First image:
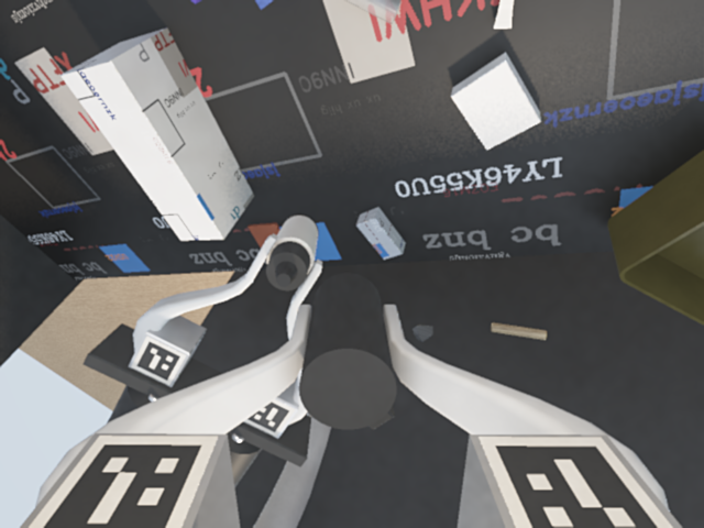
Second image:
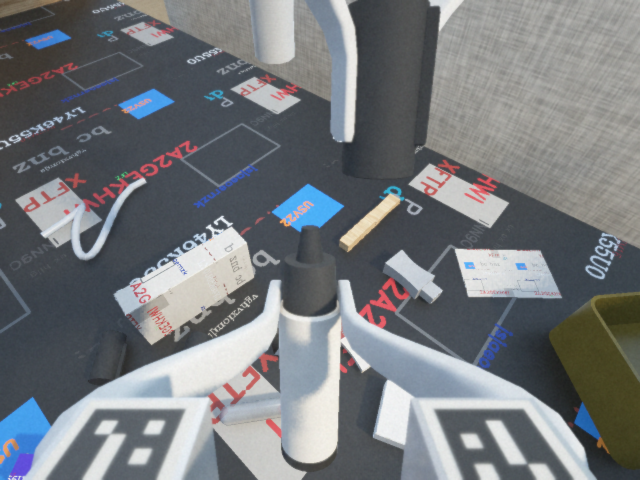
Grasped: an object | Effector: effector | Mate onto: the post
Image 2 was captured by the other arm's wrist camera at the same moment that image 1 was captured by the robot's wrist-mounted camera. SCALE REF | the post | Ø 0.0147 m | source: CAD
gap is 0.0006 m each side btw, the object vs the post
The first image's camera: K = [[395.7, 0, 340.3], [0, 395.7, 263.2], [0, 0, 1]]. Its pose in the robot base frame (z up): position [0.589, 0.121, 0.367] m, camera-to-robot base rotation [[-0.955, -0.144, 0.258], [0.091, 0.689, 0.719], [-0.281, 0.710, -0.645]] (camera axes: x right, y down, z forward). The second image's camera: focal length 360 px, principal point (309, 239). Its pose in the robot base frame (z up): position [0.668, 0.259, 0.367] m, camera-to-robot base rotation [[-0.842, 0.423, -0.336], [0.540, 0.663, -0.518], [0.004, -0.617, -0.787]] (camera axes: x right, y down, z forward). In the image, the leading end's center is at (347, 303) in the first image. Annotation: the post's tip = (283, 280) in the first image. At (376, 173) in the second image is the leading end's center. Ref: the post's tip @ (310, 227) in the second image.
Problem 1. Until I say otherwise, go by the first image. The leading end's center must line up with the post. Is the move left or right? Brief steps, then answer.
Leading end at (347, 303), post at (283, 280)
Gap along the axis ≈ 12.7 mm
Pushed straight on, it lands at (345, 287)
Its miss has a component of 62.4 px right
Scale that way ≈ 3.25 px/mm
Offset = 62.4 / 3.25 = 19.2 mm
So: Left
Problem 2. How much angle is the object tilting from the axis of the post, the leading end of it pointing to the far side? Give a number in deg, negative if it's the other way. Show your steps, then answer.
Leading end at (347, 303)
30 mm back along its center line: (347, 366)
If it were straight, that would be at (353, 359)
The difference has a component of 8.4 px to the far side
At about 4.3 px/mm, that's 8.4 / 4.3 = 2.0 mm
Its back end leans asin(2.0 / 30) = 4° that way, so its leading end points to the near side
So: -4
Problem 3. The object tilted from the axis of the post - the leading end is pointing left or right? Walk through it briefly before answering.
Leading end at (347, 303)
30 mm back along its center line: (347, 366)
If it were straight, that would be at (353, 359)
The difference has a component of 4.4 px left
At about 4.81 px/mm, that's 4.4 / 4.81 = 0.9 mm
Its back end leans asin(0.9 / 30) = 2° that way, so its leading end points right
So: Right
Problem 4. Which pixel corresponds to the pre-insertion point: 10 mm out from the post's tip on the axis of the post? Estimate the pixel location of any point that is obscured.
(279, 292)
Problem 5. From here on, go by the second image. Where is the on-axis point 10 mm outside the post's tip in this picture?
(310, 187)
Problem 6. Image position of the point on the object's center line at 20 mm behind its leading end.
(382, 91)
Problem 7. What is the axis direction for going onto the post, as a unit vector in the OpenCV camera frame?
[0.00, 0.96, 0.28]
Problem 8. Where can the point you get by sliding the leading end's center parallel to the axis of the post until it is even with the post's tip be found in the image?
(374, 220)
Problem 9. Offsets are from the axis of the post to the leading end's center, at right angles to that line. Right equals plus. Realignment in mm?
-16.7 mm
